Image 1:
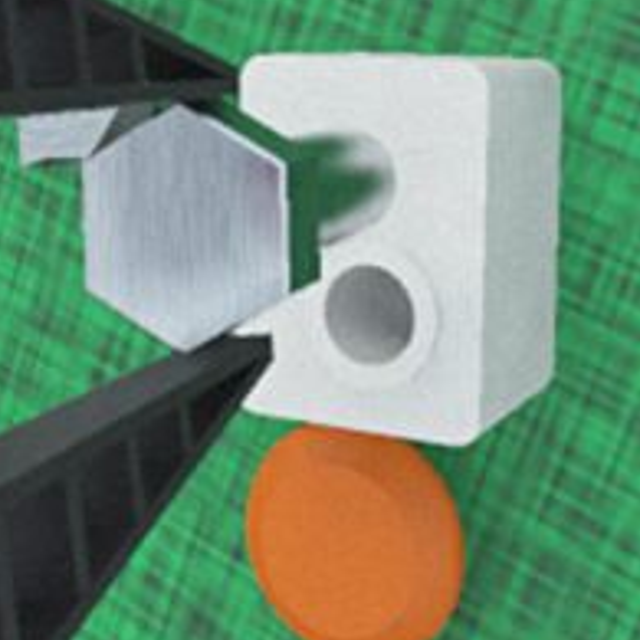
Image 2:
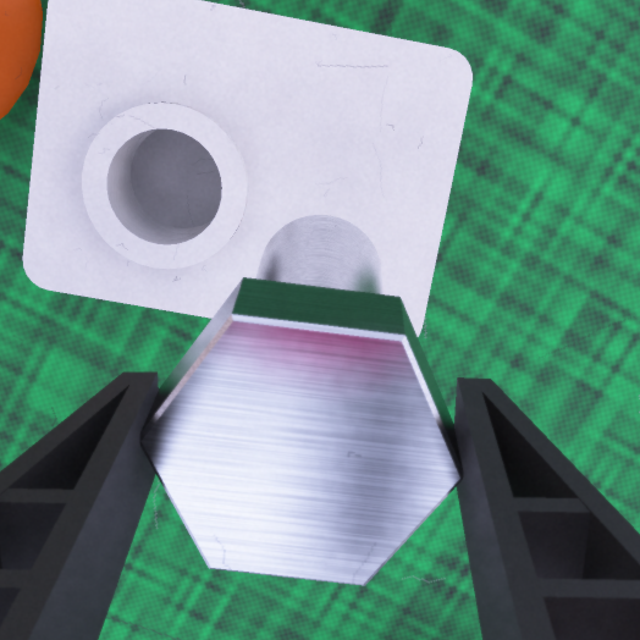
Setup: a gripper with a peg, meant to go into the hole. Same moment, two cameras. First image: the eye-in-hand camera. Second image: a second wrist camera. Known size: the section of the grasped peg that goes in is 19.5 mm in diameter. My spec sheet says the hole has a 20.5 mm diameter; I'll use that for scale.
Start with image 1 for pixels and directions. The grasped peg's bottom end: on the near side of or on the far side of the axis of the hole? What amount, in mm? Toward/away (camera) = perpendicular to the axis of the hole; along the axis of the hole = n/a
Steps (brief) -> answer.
Tip at (344, 180), hole at (368, 315)
Gap along the axis ≈ 23.4 mm
Pushed straight in, it lands at (400, 168)
Its miss has a component of 74.8 px to the near side
Scale that way ≈ 4.52 px/mm
Offset = 74.8 / 4.52 = 16.5 mm
So: 16.5 mm to the near side
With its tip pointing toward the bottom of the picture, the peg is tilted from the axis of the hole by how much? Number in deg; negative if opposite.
-3
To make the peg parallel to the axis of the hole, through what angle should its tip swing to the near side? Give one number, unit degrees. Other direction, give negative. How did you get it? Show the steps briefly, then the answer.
If it were straight, the peg would be seen about 29° from end-on
It's seen about 21° from end-on
Its tail end leans 29 - 21 = 8° to the near side, so its tip points to the far side
So: 8
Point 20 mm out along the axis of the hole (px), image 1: (319, 336)
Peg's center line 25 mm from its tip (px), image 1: (290, 196)
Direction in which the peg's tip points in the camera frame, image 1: [0.28, -0.03, 0.96]
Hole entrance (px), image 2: (164, 187)
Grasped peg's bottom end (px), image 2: (320, 274)
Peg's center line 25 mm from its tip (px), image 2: (315, 330)
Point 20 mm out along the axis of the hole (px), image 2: (144, 199)
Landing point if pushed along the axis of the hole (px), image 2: (322, 251)
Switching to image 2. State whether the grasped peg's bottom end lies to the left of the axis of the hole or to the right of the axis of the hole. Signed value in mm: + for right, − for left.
28.0
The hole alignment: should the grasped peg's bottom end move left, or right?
Left
